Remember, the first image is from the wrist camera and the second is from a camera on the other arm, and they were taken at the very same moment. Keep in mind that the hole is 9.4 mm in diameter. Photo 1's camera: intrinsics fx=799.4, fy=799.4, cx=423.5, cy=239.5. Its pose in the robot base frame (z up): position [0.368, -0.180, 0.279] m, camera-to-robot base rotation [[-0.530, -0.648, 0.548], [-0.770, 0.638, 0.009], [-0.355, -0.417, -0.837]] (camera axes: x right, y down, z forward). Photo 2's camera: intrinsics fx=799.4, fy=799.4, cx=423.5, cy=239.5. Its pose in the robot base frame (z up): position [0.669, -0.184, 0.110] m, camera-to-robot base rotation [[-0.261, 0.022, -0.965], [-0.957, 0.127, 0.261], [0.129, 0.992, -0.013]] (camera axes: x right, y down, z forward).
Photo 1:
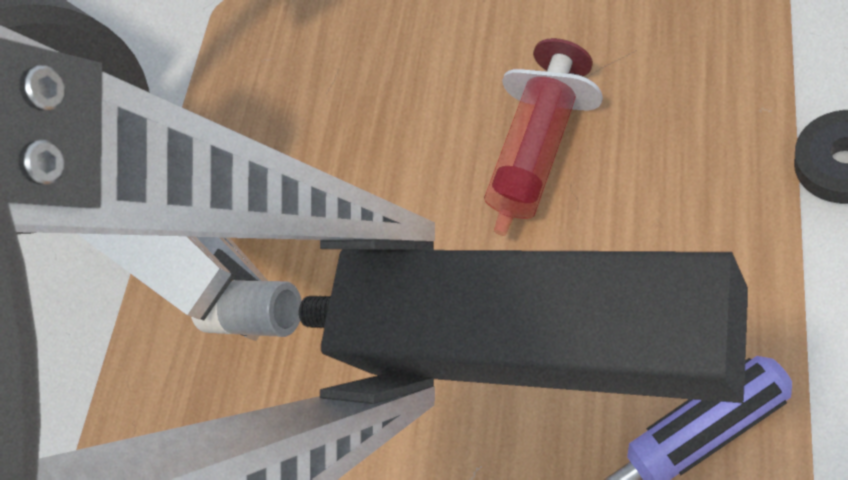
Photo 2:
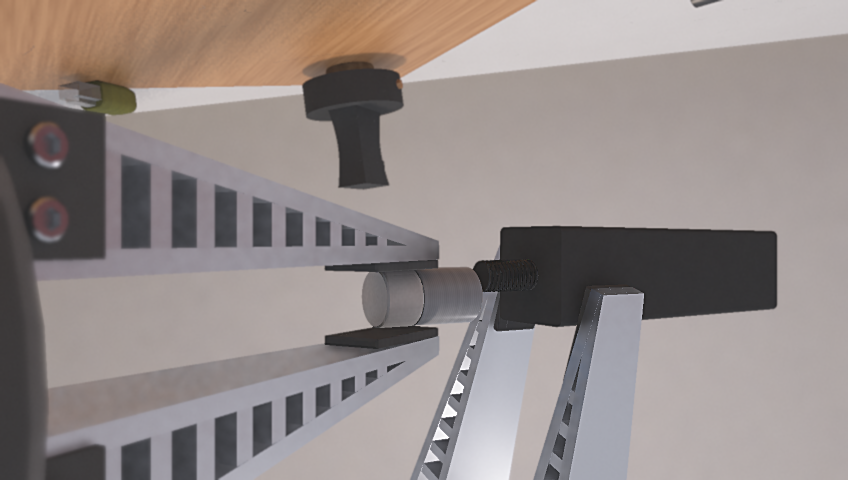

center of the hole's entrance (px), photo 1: x=286, y=309
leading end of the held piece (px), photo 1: x=307, y=311
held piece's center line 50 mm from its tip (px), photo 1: x=495, y=319
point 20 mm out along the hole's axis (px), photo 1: x=355, y=311
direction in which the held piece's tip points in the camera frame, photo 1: [-0.87, 0.01, 0.49]
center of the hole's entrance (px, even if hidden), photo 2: x=467, y=294
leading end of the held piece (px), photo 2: x=480, y=276
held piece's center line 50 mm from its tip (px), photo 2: x=629, y=272
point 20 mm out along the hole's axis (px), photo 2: x=532, y=291
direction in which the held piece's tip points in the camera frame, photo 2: [-0.85, 0.00, -0.52]
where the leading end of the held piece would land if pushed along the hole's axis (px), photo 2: x=469, y=276
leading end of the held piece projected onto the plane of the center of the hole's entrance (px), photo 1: x=297, y=311

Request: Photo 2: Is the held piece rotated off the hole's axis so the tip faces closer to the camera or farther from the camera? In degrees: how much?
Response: 0°

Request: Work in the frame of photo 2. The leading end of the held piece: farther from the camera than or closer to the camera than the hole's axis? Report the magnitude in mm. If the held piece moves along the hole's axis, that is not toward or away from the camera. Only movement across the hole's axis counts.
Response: closer, 1 mm

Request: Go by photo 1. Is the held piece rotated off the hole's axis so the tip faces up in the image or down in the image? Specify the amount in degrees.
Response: 0°

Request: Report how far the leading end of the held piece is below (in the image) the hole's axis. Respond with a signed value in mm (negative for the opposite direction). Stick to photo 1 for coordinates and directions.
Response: 0

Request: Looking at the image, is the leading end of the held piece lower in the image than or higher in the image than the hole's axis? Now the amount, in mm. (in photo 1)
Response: 0 mm
